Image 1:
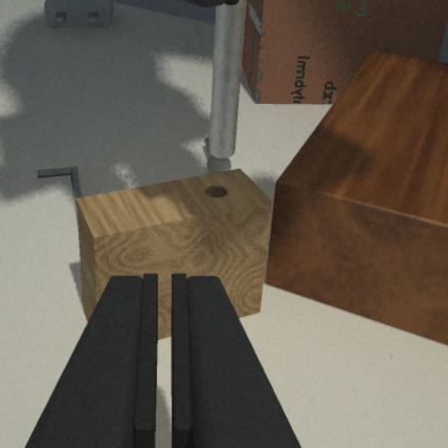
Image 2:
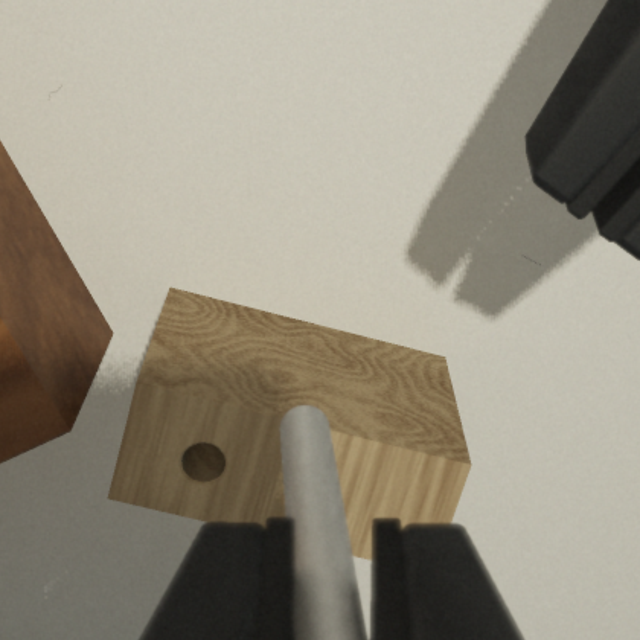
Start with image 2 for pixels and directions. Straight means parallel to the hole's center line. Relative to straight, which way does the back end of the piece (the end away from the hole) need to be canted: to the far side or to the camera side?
Far side
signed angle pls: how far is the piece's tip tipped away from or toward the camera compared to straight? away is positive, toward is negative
+5°
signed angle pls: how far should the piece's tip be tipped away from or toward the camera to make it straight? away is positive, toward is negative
-5°
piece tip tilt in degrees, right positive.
-3
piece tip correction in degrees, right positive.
3
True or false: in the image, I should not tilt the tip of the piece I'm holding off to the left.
True
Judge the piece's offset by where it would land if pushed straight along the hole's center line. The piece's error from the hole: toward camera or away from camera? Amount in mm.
Toward camera, 19.5 mm.
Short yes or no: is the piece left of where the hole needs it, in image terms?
No
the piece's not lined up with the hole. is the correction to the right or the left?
to the left
